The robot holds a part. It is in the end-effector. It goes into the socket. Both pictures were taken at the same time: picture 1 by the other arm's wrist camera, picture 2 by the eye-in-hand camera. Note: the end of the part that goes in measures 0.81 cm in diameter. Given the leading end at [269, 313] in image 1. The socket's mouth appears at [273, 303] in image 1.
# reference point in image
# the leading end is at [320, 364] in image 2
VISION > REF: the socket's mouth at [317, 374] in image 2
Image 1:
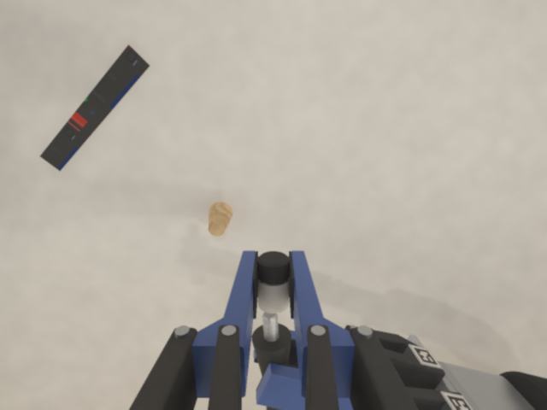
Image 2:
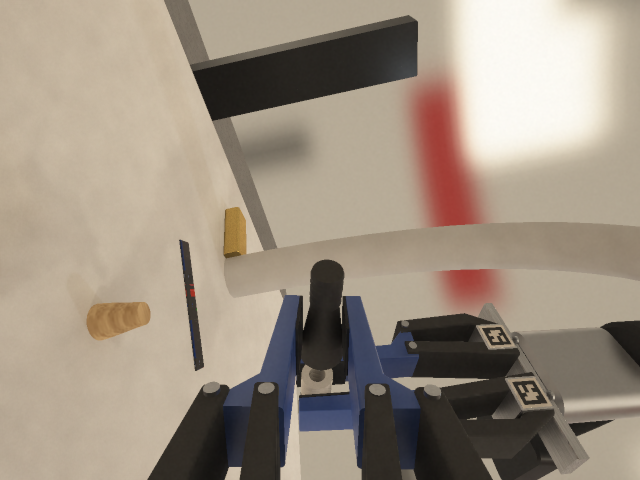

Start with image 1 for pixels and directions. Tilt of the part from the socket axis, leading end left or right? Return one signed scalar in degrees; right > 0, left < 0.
-4

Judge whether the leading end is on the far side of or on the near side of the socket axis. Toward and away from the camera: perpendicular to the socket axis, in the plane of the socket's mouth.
near side

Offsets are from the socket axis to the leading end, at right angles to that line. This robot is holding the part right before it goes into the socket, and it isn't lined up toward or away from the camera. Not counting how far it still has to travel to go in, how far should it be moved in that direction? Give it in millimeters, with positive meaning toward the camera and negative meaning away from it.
-1 mm

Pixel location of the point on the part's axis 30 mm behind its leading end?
[273, 359]

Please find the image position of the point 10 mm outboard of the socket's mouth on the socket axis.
[273, 319]

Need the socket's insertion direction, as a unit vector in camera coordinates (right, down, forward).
[0.00, -0.96, -0.29]

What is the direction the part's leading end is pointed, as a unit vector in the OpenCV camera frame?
[-0.06, -0.95, -0.31]

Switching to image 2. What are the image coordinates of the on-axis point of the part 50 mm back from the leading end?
[325, 301]

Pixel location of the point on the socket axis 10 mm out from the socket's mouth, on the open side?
[318, 362]

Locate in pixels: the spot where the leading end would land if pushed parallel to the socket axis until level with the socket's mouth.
[319, 370]

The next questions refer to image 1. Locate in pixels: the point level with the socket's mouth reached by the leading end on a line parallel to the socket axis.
[269, 305]
